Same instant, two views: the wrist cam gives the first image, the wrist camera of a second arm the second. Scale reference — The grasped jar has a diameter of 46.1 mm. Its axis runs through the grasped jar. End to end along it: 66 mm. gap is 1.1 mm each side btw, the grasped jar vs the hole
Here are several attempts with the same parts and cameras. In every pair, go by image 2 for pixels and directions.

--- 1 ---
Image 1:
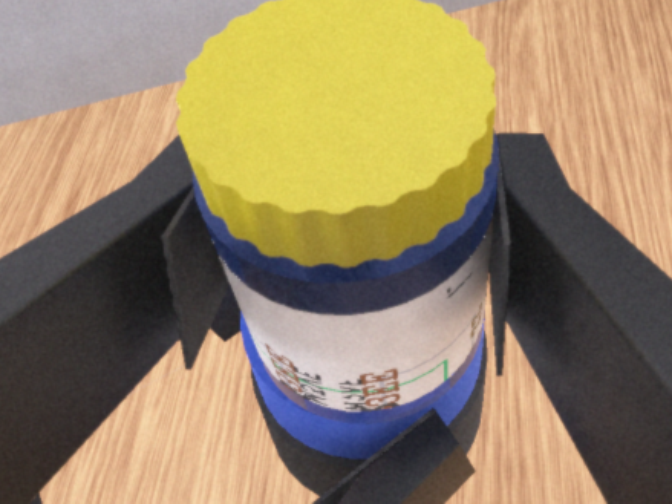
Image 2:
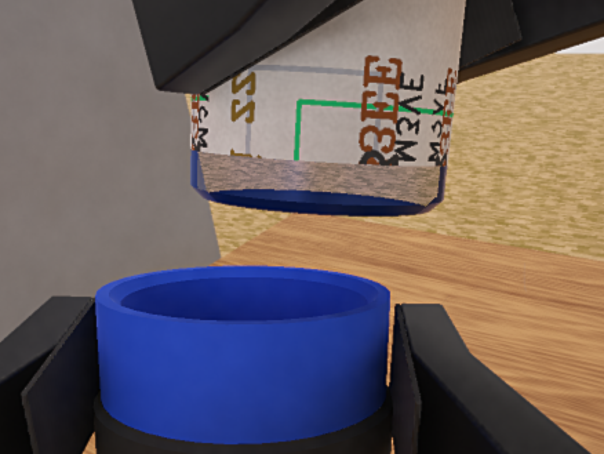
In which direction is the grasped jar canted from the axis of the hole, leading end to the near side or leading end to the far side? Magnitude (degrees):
far side, 2.0°

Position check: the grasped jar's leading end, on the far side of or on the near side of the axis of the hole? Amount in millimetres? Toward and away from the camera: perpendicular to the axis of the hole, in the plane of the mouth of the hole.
near side, 5.9 mm

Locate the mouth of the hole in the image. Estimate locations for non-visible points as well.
(246, 289)

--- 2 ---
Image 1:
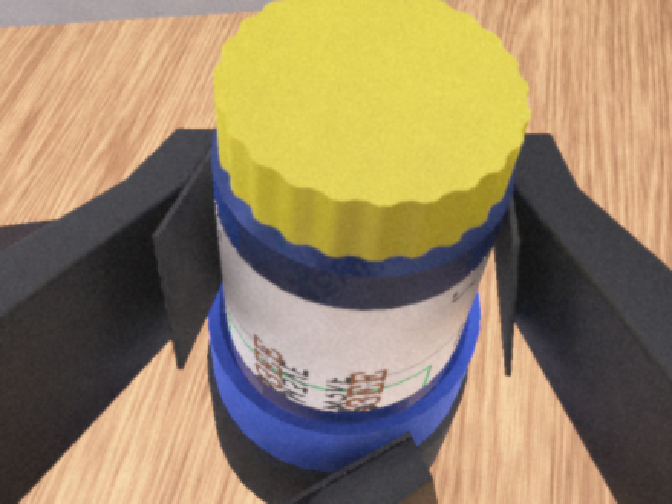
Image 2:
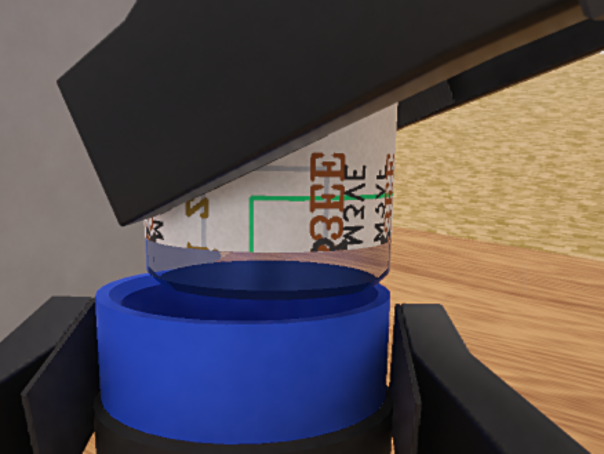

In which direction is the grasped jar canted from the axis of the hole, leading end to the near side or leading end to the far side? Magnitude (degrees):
0.0°

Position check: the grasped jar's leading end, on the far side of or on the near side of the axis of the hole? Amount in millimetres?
near side, 3.4 mm

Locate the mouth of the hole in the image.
(246, 289)

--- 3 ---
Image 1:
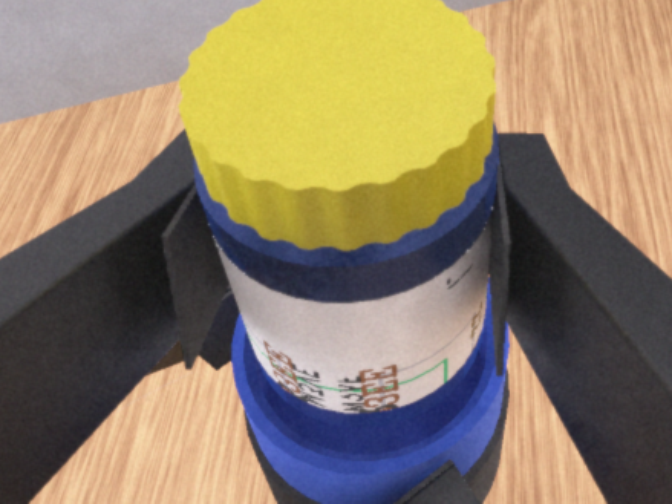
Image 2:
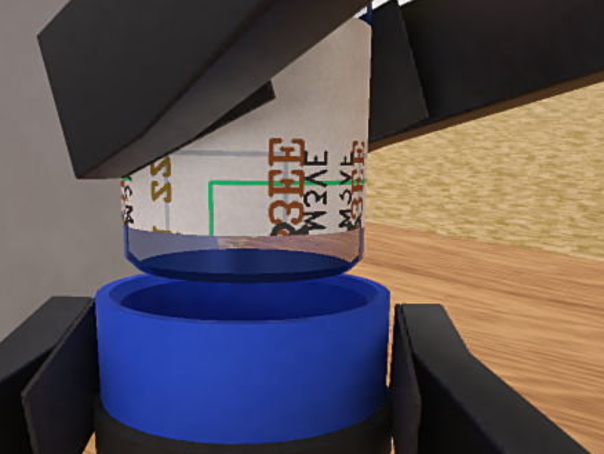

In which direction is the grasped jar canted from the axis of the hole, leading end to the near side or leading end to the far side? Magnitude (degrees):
0.0°

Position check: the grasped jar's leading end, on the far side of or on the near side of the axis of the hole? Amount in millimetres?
0.0 mm

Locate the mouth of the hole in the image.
(246, 289)

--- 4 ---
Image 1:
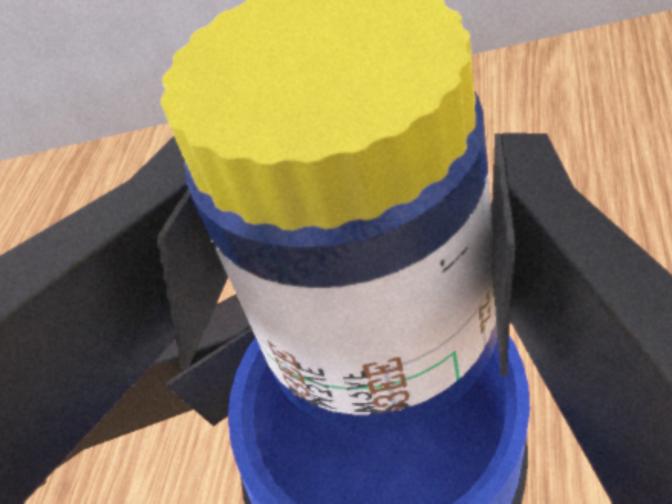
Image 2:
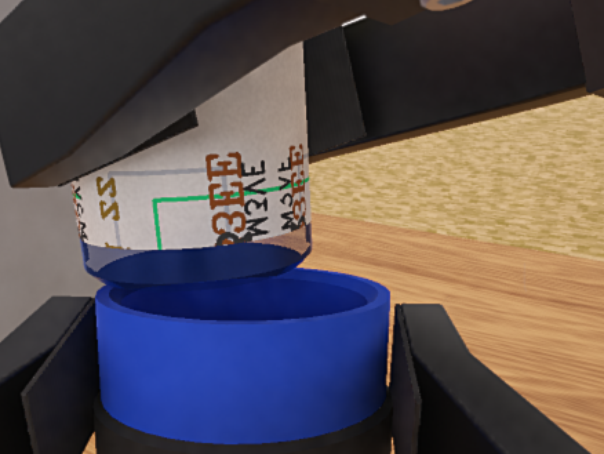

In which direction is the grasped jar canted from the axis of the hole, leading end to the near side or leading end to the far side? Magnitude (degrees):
far side, 4.0°

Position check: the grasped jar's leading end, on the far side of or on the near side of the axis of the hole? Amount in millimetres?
far side, 8.1 mm

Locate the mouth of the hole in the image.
(246, 289)

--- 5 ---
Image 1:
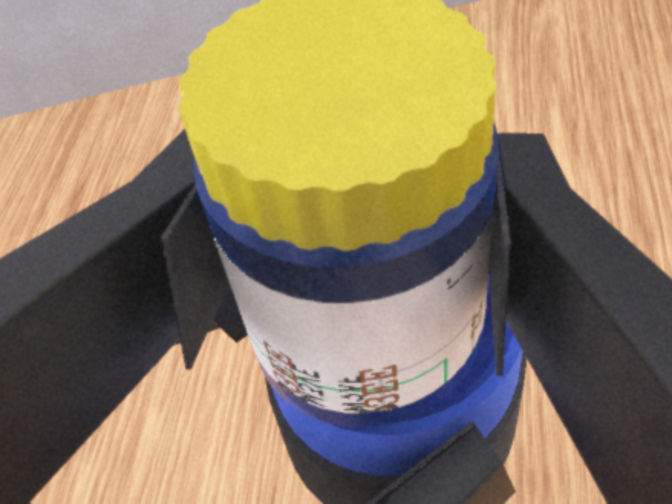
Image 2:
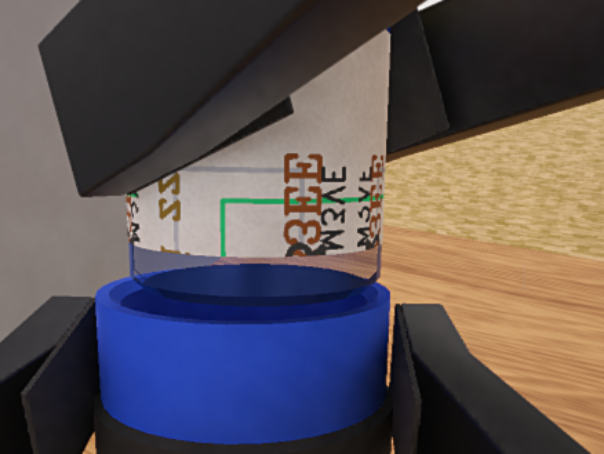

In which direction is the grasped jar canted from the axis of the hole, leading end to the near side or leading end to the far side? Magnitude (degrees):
0.0°

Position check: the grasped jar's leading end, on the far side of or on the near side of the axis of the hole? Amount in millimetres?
near side, 7.2 mm

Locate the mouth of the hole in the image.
(246, 289)

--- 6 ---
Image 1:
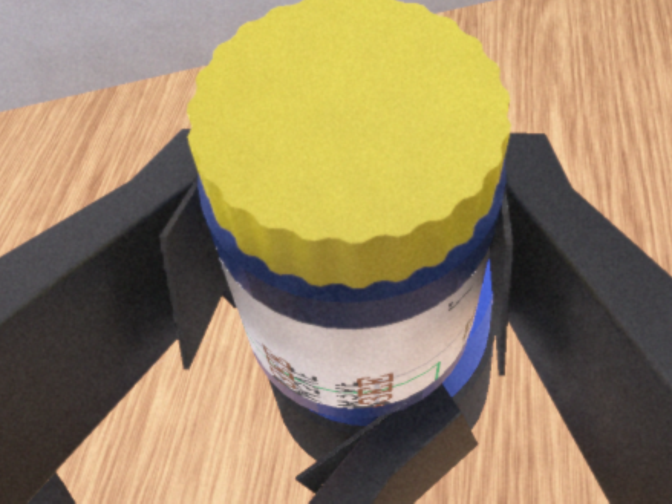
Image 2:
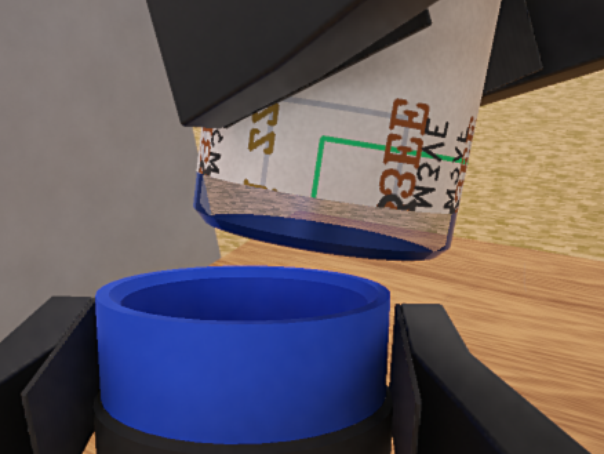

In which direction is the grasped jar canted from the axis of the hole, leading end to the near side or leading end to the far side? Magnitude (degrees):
far side, 1.2°

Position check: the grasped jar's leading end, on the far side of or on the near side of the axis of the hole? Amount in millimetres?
near side, 10.5 mm

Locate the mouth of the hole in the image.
(246, 289)
